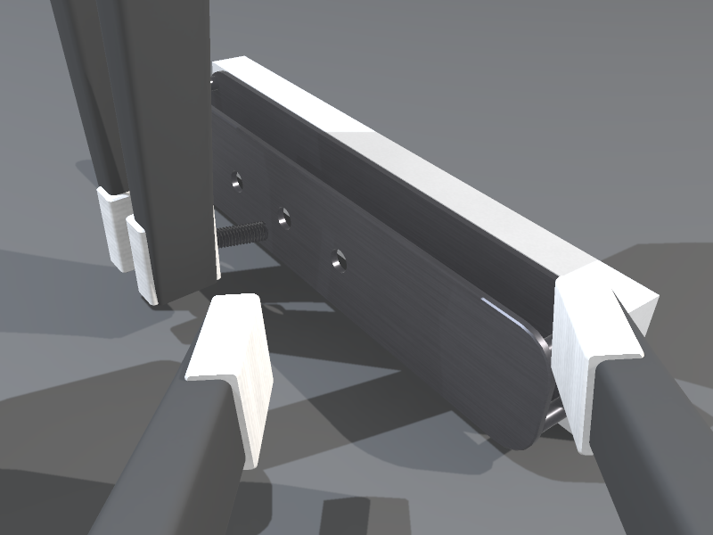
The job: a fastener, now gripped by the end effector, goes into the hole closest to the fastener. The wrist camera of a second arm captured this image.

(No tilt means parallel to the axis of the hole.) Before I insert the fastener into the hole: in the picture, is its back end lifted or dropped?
Lifted
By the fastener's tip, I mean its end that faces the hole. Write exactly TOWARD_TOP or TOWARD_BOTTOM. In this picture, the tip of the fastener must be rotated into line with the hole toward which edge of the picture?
TOWARD_TOP
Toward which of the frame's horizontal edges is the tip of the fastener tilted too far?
Toward the bottom edge
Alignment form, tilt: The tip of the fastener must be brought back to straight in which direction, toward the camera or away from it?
The tip must be brought back 7° away from the camera.
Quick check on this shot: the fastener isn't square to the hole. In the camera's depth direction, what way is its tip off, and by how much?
Toward the camera, 7°
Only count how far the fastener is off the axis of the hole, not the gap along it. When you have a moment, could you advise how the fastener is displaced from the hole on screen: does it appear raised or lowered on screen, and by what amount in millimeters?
Lowered, 2 mm
